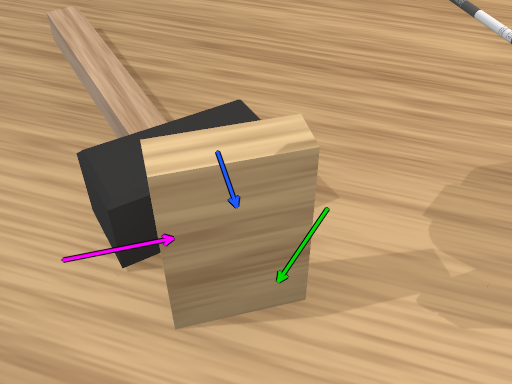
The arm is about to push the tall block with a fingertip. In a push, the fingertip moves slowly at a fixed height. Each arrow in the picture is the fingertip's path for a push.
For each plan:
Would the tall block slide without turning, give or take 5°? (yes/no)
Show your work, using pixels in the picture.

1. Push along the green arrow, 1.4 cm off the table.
Center of mass: [233, 229]
Path: [327, 209] to [278, 280]
Looking along the push, its line passes 1.7 cm left of the center of mass.
Pushing on the left turns it clockwise.
Answer: no
